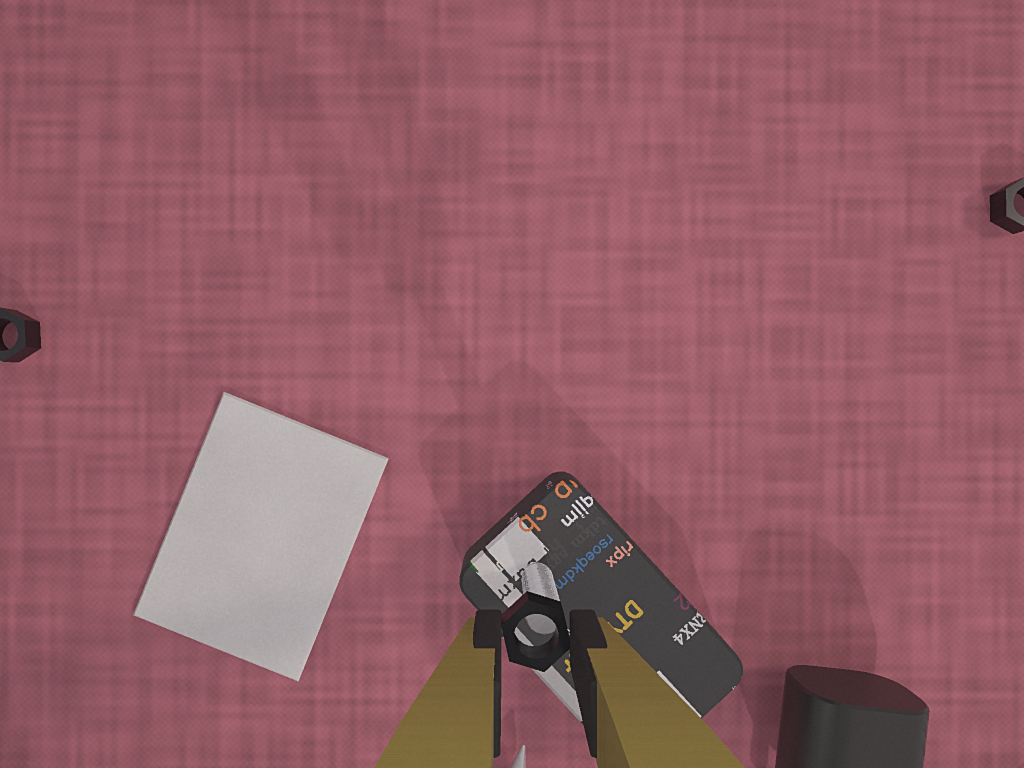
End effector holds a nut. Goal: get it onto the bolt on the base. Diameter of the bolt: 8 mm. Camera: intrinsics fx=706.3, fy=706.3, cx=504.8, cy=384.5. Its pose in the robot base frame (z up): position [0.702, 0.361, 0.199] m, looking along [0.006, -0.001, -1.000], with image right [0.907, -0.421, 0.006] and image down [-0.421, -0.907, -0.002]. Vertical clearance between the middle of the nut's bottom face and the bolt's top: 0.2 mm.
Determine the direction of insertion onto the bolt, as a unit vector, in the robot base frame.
[0.00, 0.00, -1.00]
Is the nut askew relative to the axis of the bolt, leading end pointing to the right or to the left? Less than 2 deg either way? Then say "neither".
neither
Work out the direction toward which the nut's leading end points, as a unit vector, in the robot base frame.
[-0.01, 0.00, -1.00]
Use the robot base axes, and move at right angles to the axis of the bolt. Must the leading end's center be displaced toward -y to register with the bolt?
no
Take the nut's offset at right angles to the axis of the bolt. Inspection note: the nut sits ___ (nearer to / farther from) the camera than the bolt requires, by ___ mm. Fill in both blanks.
Farther from, 1 mm
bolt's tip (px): (544, 616)
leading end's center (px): (534, 624)
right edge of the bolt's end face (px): (562, 613)
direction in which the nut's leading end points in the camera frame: [-0.01, 0.00, 1.00]
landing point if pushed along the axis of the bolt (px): (534, 624)
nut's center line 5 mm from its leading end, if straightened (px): (535, 633)
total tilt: 1 deg
